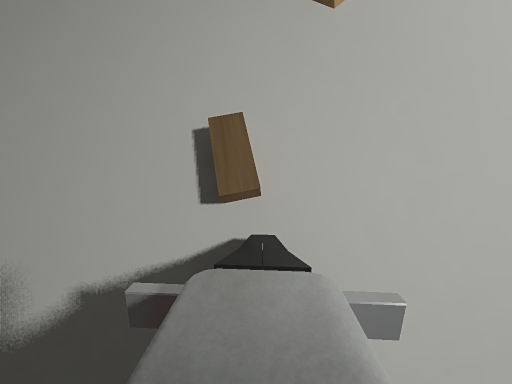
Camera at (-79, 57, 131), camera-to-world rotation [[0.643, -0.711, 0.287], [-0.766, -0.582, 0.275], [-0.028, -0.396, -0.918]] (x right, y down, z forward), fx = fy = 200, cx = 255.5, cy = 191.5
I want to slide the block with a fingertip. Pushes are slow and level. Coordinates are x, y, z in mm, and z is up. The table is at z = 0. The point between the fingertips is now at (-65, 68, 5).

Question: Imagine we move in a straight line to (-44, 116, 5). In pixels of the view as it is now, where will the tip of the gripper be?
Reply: (229, 177)

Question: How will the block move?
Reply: It slides, and turns clockwise by about 15° (seen from above).

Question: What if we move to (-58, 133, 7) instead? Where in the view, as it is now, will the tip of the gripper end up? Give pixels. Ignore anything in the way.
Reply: (197, 177)
